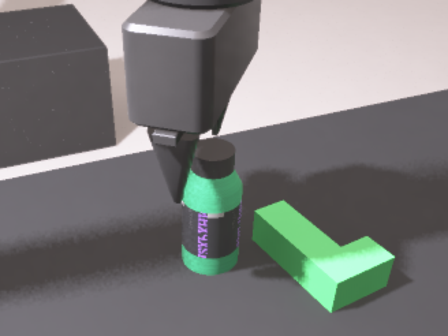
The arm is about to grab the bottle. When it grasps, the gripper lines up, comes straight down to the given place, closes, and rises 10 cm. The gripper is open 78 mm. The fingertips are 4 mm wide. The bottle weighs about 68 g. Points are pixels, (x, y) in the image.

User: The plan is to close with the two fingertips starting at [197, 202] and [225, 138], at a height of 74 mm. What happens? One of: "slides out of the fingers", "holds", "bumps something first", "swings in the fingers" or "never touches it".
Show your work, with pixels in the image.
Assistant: Way in: clear.
The fingers overlap it by 14 mm from their tips.
Width at the pads: 27 mm
Once gripped, the pads press on it head-on.
Weight: about 68 g
Center of mass: [211, 212], 0 mm horizontally from the middle of where it's gripped
The pads can hold that.
Answer: holds
